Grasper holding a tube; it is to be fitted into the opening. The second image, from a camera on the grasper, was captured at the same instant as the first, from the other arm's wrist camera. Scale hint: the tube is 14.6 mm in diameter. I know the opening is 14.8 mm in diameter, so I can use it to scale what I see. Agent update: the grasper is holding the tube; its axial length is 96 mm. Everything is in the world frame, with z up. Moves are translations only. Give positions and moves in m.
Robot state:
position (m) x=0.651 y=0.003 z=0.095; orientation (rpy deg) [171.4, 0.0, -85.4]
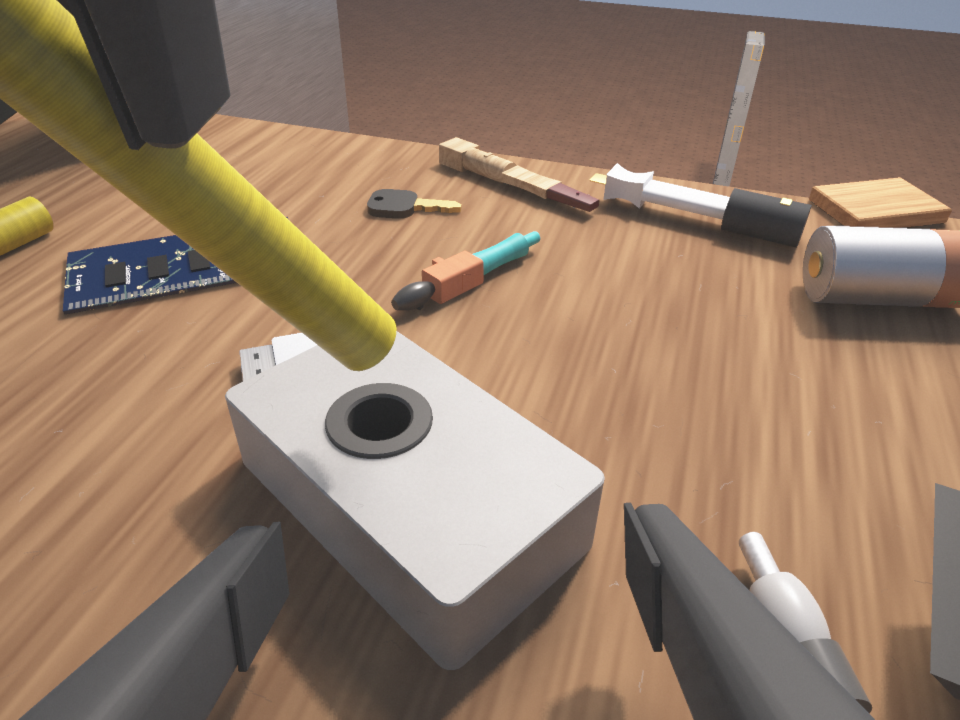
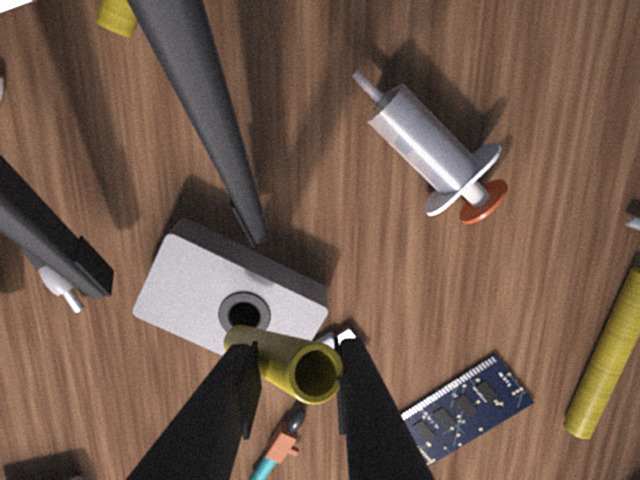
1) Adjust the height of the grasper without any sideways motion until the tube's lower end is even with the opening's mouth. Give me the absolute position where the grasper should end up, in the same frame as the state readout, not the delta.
x=0.651 y=0.003 z=0.074
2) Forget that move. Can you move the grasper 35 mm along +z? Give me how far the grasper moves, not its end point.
x=0.000 y=0.000 z=0.035
